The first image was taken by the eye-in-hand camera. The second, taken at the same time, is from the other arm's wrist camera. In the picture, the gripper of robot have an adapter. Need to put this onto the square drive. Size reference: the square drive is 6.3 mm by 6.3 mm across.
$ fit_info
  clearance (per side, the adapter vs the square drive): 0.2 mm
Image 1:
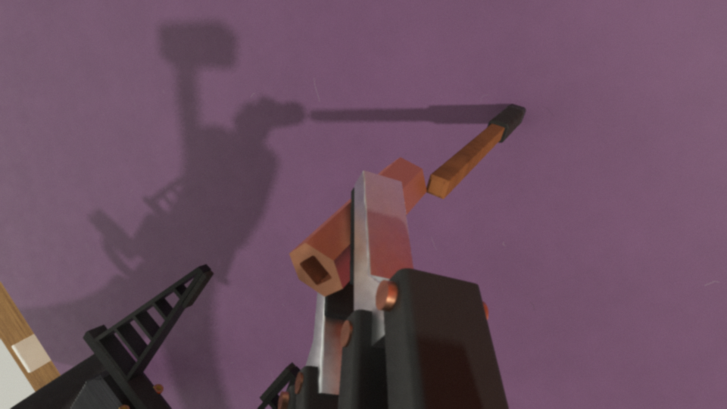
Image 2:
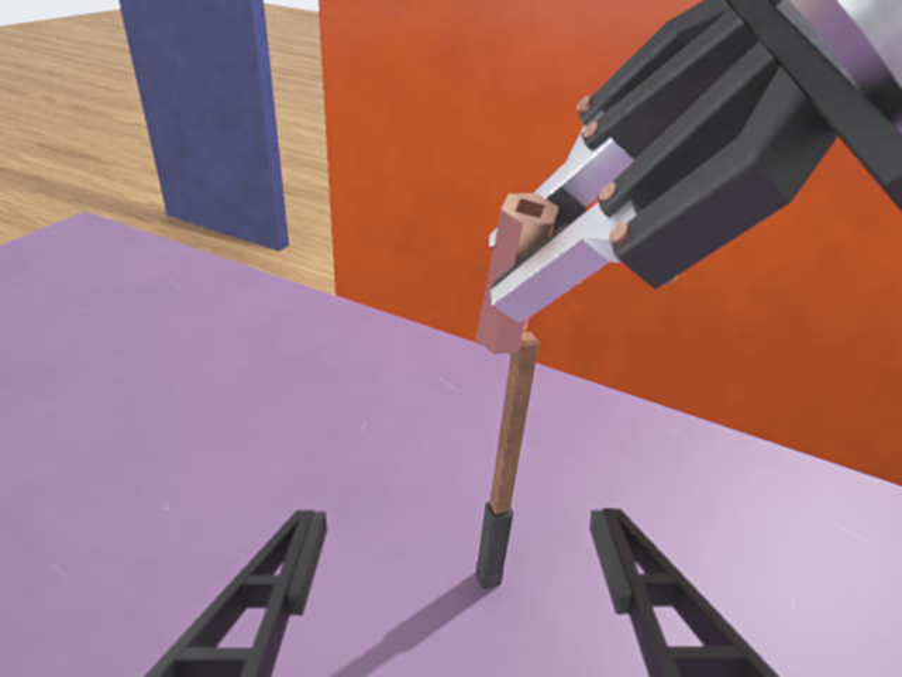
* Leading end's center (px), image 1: [405, 179]
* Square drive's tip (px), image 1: [436, 187]
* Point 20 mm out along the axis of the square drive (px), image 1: [410, 211]
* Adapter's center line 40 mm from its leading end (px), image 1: [332, 253]
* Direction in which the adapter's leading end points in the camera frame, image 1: [0.51, -0.49, 0.71]
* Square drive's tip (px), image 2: [526, 336]
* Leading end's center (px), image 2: [499, 338]
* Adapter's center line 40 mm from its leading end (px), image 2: [524, 230]
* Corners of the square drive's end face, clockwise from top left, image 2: [515, 333], [530, 330], [537, 340], [522, 342]
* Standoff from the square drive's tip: 1.5 mm
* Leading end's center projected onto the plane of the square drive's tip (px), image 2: [499, 342]
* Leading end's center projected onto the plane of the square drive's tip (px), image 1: [407, 178]
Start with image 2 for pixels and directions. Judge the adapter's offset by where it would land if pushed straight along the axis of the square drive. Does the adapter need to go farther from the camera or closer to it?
Farther from the camera, by 5.1 mm.
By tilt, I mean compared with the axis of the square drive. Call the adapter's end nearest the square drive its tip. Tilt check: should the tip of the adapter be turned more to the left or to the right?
right
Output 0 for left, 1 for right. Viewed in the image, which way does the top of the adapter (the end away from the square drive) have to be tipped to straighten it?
0
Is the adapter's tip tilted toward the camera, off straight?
No.
